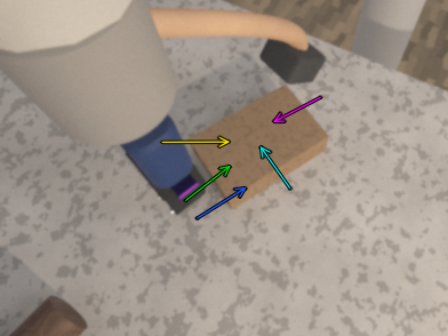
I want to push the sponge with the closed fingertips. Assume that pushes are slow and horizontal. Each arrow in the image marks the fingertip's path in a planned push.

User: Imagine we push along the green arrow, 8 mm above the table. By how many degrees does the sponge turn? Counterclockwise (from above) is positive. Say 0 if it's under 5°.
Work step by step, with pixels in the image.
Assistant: The push goes from [185, 200] to [229, 166].
In the image, it goes mostly right.
The center of mass is at [259, 144].
The push's line passes through the center of mass.
Pushing right, through the center of mass, slides it with almost no turn.
Answer: 0
